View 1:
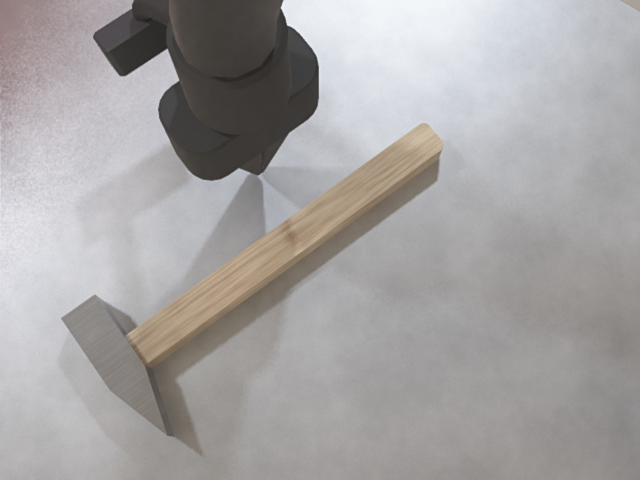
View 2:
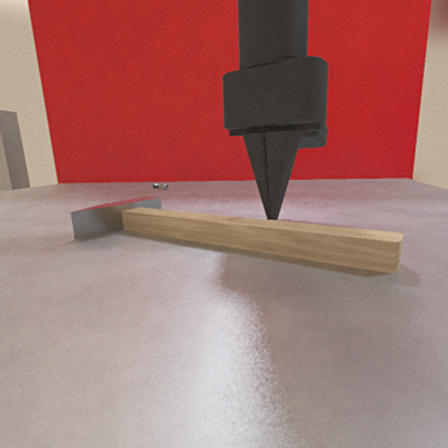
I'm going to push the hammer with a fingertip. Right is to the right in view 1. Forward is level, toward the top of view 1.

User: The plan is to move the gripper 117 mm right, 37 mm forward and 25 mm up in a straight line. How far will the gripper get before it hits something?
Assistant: All the way
